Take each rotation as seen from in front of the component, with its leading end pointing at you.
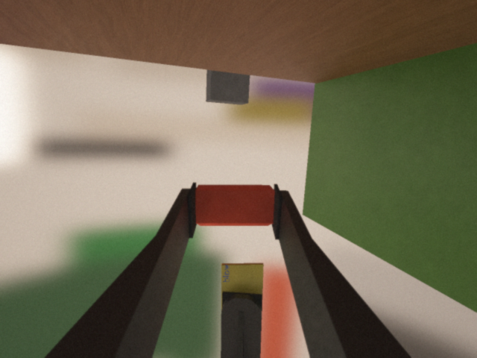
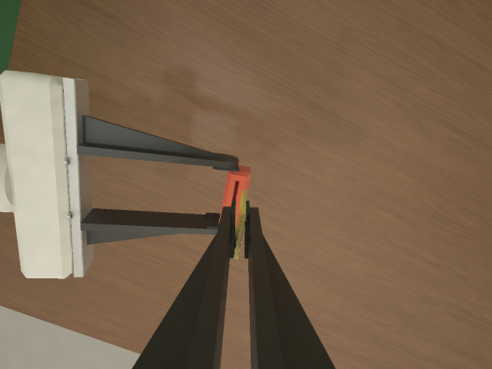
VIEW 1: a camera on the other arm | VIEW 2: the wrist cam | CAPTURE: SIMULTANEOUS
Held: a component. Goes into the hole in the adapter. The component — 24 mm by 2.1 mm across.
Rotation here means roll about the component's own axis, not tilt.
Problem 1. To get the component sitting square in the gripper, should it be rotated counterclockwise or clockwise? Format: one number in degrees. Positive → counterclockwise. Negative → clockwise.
-8.7
